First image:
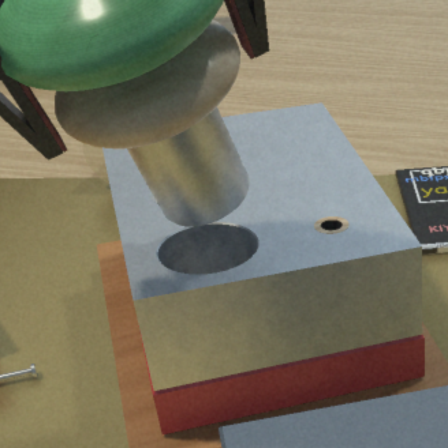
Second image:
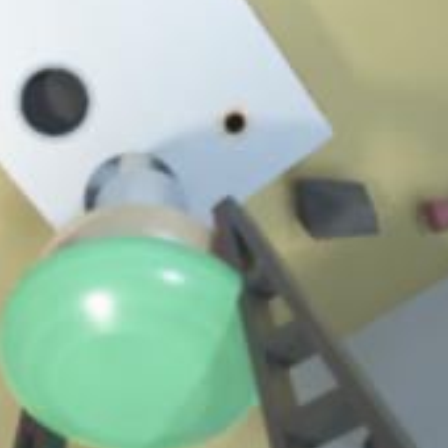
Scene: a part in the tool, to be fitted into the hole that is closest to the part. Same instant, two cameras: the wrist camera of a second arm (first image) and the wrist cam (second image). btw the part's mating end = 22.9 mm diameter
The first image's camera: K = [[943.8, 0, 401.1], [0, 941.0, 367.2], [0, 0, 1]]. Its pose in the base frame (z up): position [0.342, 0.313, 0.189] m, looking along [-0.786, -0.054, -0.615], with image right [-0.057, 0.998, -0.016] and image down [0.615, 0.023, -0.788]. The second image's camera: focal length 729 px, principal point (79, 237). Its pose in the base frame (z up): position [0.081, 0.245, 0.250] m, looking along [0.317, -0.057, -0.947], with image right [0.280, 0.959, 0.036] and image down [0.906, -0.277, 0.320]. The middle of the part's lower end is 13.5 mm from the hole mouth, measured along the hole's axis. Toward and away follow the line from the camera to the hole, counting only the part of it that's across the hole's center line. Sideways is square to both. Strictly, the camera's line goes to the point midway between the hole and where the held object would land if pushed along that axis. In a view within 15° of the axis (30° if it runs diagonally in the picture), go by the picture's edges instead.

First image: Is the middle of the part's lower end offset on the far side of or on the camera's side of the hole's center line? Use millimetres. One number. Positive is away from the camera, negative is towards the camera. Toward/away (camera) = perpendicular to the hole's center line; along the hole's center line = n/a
1.1

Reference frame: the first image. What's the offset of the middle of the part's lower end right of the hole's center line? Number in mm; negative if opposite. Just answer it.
1.9

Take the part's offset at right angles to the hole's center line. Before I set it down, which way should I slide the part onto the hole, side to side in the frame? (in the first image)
Left

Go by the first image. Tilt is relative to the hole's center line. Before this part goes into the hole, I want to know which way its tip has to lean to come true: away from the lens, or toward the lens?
Toward the lens

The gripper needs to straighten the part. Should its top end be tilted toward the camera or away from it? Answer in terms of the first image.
away

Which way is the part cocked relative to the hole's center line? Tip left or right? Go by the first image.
Right

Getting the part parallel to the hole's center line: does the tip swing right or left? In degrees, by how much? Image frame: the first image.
Left, 15°
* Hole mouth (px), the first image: (207, 247)
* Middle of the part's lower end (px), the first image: (207, 196)
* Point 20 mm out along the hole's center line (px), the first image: (196, 175)
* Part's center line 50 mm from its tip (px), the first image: (114, 14)
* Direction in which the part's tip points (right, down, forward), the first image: [0.24, 0.63, 0.74]
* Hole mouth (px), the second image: (132, 200)
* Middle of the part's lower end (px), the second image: (142, 208)
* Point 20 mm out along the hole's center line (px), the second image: (141, 223)
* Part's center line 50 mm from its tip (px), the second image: (133, 346)
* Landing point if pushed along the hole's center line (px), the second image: (136, 193)
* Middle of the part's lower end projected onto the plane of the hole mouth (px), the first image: (214, 244)

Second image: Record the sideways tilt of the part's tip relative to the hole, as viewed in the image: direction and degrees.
Right, 13°
